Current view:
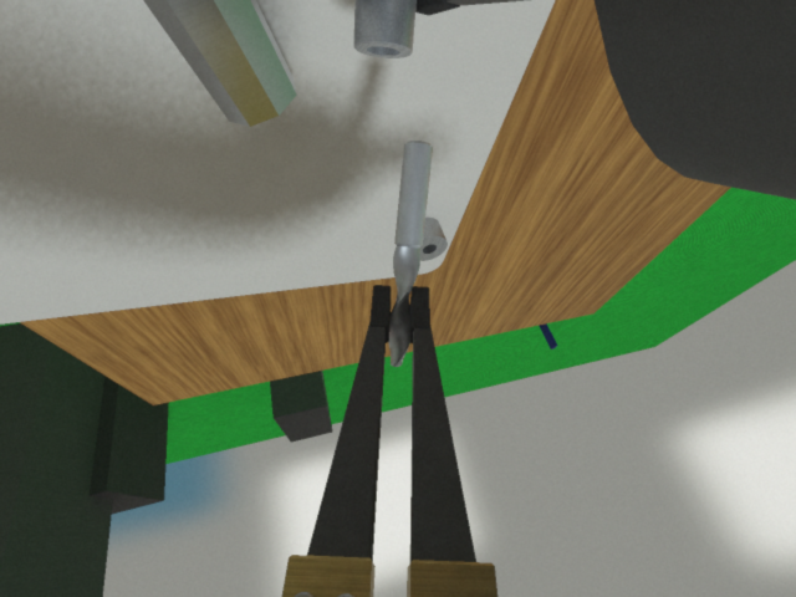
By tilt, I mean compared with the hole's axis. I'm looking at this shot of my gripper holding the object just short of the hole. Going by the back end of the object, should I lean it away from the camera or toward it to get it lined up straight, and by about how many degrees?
Away from the camera, 12°

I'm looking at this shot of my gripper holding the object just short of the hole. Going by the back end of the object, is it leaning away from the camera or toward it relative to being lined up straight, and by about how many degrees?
Toward the camera, 12°

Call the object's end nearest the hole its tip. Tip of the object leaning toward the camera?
No

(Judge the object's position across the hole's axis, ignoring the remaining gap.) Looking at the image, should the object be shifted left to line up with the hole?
Yes
